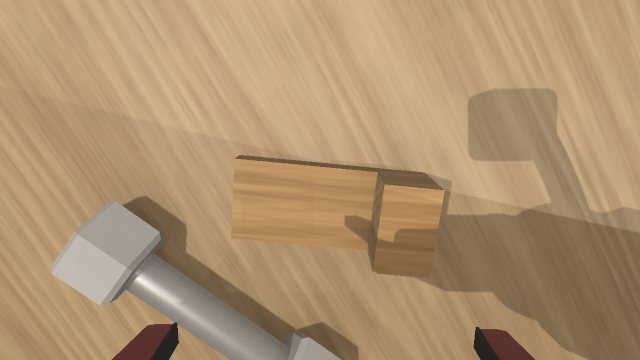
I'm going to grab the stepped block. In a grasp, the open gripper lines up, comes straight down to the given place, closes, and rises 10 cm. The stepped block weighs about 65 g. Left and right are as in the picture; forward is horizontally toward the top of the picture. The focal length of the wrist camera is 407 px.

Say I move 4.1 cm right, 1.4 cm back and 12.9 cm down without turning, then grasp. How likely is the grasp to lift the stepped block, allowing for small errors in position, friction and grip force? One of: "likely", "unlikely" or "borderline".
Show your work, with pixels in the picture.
Open fingertips: (339, 216) and (464, 218)
Their height above the table: 2.5 cm
Way in: clear.
The fingers overlap it by 1.6 cm from their tips.
Width at the pads: 3.0 cm
Once gripped, the pads press on it about 5° from head-on.
Weight: about 65 g
Center of mass: (355, 211), 2.6 cm horizontally from the middle of where it's gripped
The pads can hold that.
Answer: likely

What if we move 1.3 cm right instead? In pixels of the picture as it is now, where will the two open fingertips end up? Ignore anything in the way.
(235, 332) and (532, 337)
